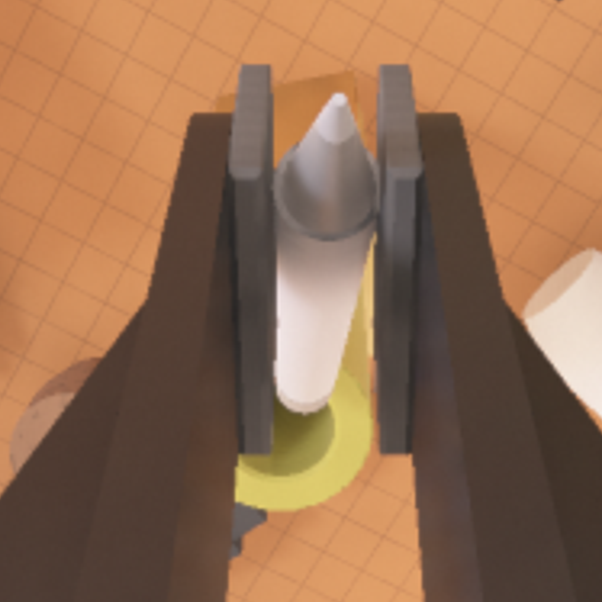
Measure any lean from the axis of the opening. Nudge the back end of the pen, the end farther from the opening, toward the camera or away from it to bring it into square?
Away from it

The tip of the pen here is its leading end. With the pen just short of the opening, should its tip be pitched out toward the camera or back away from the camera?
Out toward the camera

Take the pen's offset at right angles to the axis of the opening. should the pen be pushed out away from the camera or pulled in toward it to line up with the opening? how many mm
pushed out away from the camera, 9 mm

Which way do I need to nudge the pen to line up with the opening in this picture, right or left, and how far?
Left, 3 mm
